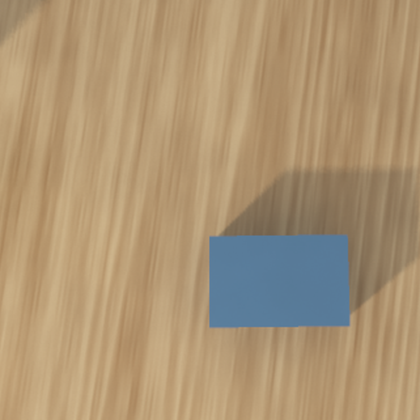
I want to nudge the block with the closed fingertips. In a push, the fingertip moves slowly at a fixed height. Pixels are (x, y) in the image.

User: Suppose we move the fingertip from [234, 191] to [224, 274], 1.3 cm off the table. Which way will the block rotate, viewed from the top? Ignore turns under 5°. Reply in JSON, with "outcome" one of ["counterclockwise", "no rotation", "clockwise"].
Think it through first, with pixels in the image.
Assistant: In the image, it goes mostly down.
The center of mass is at [277, 281].
The push's line passes left of the center of mass.
Pushing down, left of the center of mass, turns it counterclockwise.
Answer: {"outcome": "counterclockwise"}
